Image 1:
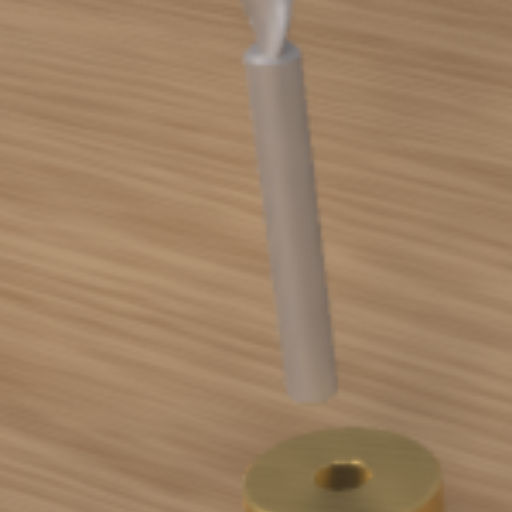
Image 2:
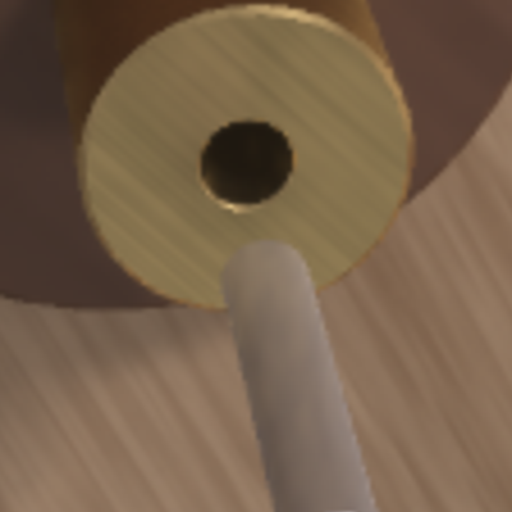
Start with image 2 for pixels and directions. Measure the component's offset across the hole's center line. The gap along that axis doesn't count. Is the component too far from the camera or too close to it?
Too far from the camera, by 4 mm.

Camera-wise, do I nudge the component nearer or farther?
nearer
